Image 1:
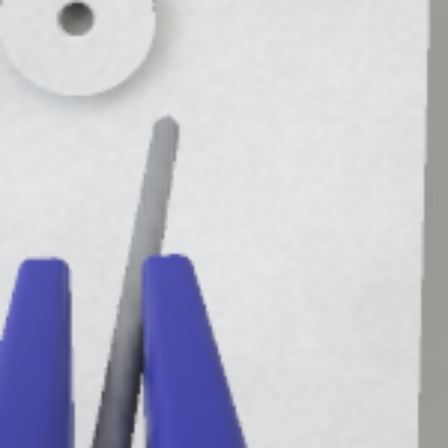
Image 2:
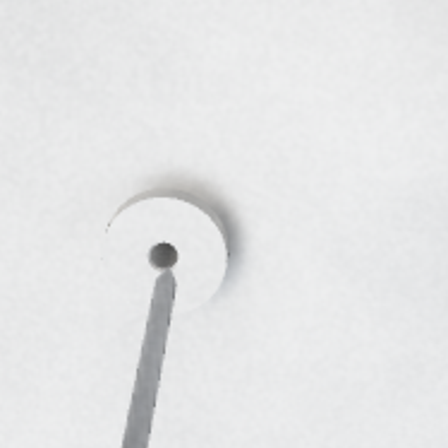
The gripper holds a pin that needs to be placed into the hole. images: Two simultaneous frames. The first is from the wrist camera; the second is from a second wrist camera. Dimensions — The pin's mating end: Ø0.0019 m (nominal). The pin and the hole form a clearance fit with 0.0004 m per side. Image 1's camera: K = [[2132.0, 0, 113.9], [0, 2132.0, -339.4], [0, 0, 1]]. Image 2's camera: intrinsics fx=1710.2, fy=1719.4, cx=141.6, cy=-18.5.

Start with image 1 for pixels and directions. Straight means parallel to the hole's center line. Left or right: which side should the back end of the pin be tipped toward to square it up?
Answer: Right

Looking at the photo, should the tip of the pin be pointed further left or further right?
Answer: It should be pointed further left.

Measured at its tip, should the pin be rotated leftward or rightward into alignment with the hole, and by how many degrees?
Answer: Leftward, 6°

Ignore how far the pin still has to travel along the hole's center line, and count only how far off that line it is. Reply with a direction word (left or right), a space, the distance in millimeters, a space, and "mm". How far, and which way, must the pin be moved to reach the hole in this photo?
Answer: left 6.3 mm

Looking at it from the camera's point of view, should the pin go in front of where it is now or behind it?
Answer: front

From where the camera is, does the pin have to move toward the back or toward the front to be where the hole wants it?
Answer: front

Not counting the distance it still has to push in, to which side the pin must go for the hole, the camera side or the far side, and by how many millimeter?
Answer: To the camera side, 2.2 mm.
